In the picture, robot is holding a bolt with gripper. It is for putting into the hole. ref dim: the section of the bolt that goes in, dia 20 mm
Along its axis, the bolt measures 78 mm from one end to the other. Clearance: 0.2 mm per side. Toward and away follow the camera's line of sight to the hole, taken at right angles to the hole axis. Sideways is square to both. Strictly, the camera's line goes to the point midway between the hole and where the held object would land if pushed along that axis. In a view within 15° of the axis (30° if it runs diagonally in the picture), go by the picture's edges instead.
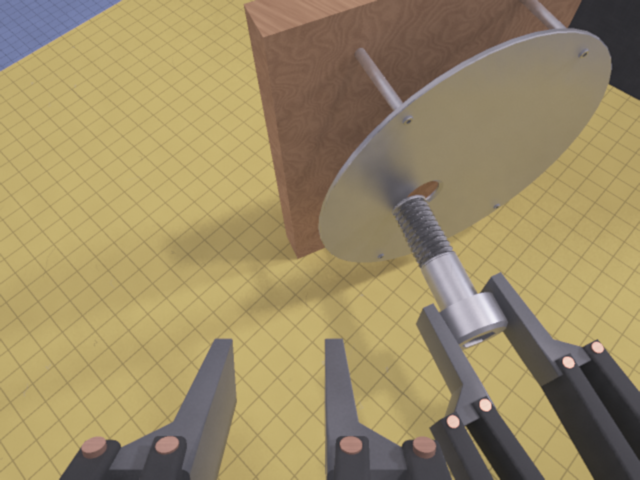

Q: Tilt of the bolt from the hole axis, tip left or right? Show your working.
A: Tip at (408, 205)
50 mm back along its center line: (451, 286)
If it were straight, that would be at (458, 283)
The difference has a component of 8.1 px left
At about 2.07 px/mm, that's 8.1 / 2.07 = 3.9 mm
Its rear end leans asin(3.9 / 50) = 4° that way, so its tip points right
Answer: right
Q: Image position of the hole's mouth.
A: (423, 195)
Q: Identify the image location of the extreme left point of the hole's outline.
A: (407, 205)
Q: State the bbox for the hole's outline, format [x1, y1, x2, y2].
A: [406, 182, 440, 207]
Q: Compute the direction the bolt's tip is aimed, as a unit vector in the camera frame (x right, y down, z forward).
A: [-0.34, -0.83, 0.44]
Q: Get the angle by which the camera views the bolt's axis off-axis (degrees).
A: 64
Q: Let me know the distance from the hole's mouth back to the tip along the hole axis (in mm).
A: 2.2
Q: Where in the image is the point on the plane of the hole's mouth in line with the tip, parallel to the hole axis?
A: (406, 202)
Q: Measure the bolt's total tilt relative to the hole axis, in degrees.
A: 5
